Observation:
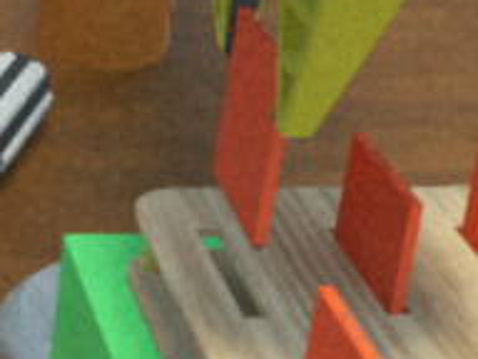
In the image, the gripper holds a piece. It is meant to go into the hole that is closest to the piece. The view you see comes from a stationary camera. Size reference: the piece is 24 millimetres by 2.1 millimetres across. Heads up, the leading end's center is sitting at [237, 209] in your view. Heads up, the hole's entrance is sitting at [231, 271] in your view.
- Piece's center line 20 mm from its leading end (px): [255, 104]
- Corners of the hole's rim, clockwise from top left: [195, 229], [219, 229], [270, 317], [244, 318]
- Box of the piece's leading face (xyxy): [211, 172, 265, 249]
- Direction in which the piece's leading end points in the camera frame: [-0.09, 0.93, 0.36]
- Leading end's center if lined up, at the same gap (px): [236, 242]
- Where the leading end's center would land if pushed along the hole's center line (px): [232, 238]

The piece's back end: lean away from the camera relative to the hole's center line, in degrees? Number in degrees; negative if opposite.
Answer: -1

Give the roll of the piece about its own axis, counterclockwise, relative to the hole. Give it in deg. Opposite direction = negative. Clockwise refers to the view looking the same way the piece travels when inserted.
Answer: -1

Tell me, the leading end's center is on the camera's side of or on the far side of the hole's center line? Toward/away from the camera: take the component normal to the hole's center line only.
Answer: Far side

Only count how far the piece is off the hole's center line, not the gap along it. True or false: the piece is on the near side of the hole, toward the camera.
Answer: False
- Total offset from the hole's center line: 10.8 mm
